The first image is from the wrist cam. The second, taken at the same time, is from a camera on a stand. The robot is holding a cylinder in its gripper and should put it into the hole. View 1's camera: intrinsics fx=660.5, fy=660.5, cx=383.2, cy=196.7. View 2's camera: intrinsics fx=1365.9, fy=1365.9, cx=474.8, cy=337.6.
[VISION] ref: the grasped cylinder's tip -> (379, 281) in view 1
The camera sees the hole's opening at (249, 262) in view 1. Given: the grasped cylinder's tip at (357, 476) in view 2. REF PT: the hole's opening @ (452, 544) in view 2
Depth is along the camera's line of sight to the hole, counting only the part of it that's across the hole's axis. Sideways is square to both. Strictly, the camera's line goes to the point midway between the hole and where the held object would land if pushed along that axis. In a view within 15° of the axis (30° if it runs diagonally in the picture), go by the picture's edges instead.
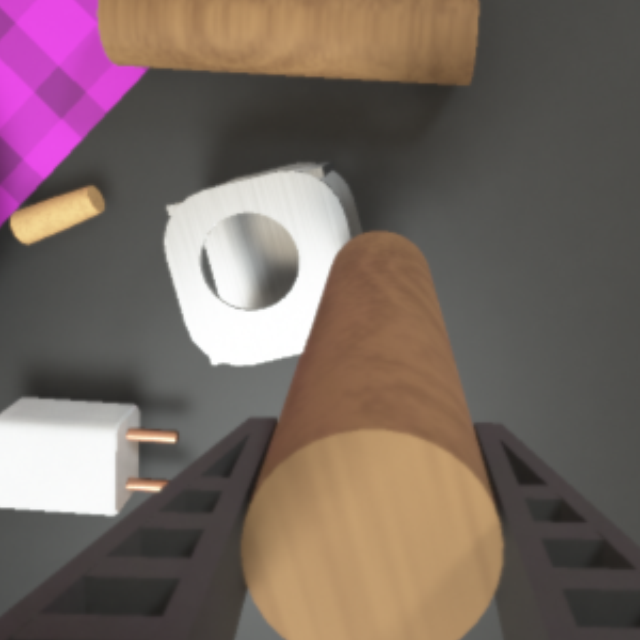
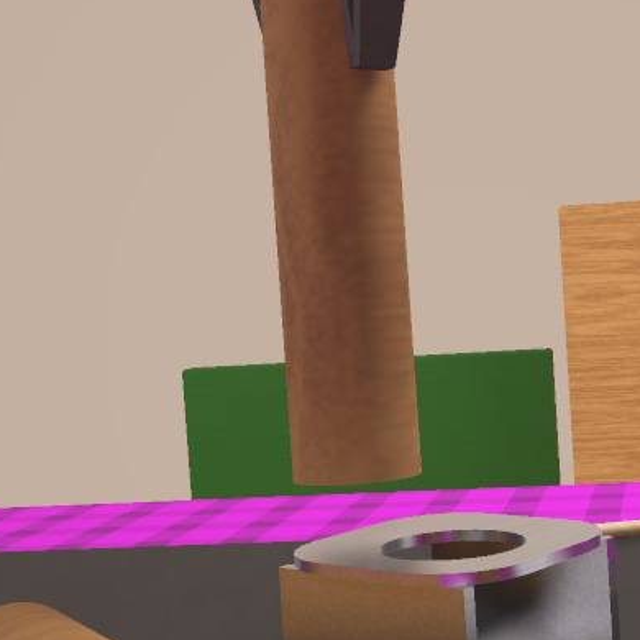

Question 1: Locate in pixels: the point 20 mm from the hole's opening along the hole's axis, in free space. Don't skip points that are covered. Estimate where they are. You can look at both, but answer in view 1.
(232, 278)
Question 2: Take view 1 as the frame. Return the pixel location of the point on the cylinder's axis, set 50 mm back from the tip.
(377, 344)
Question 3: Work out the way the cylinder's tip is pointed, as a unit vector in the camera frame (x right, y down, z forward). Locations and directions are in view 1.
[0.00, -0.14, 0.99]
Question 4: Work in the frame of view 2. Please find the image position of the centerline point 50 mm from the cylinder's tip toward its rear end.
(342, 259)
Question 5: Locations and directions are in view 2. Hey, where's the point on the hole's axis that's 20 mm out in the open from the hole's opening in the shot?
(446, 447)
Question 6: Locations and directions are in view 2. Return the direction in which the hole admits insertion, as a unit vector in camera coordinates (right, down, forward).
[0.06, 1.00, 0.05]
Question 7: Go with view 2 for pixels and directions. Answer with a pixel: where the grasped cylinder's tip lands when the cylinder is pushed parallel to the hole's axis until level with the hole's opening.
(360, 521)
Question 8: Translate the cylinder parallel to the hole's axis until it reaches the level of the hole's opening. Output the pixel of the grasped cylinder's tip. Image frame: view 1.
(380, 273)
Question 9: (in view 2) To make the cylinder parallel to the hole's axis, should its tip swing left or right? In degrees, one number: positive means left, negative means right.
0.1
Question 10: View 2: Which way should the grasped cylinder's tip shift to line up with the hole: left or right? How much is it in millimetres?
right, 19.5 mm
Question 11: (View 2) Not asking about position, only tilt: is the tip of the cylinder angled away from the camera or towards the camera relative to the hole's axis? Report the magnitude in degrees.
towards, 1.8°
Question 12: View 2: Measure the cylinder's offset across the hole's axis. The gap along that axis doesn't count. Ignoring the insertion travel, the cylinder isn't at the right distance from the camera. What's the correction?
Bring it closer to the camera.
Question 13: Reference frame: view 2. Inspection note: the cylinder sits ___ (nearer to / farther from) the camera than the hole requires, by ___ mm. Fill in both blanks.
Farther from, 34.5 mm
